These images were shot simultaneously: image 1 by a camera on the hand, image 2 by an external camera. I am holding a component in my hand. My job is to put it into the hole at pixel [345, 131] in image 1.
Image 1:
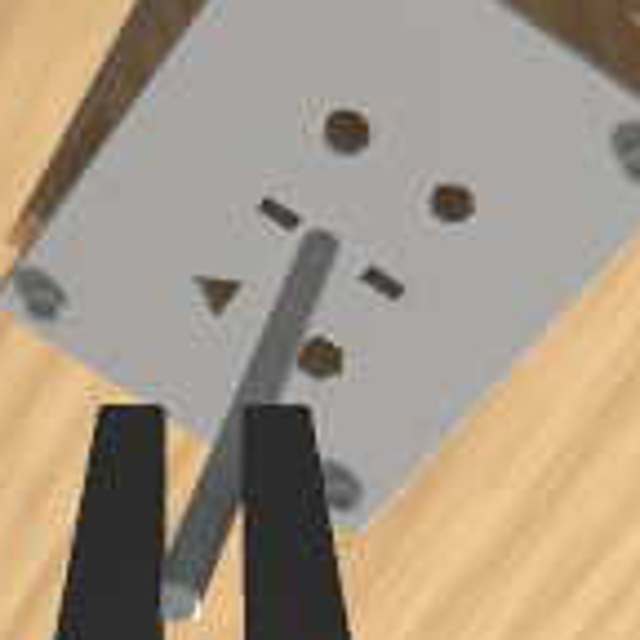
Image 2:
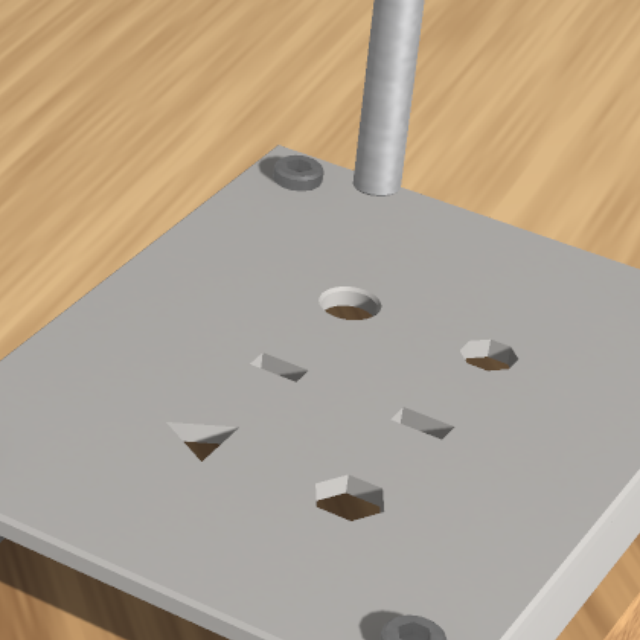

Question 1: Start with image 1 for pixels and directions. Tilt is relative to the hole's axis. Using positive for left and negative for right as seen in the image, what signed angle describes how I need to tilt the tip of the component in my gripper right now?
2°
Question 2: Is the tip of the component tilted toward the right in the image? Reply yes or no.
yes
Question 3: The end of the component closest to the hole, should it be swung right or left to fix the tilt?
It should be swung left.
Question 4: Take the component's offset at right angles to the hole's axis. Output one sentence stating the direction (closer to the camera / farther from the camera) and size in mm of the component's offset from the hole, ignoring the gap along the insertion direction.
The component is 5.3 mm farther from the camera.
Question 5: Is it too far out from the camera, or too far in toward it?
Too far out from the camera, 5.3 mm.
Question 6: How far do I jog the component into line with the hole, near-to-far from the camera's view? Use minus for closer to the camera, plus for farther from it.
-5.3 mm
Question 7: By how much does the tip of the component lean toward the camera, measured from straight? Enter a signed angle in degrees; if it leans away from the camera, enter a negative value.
-6°
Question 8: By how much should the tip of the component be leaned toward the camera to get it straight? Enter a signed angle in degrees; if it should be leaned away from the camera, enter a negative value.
6°
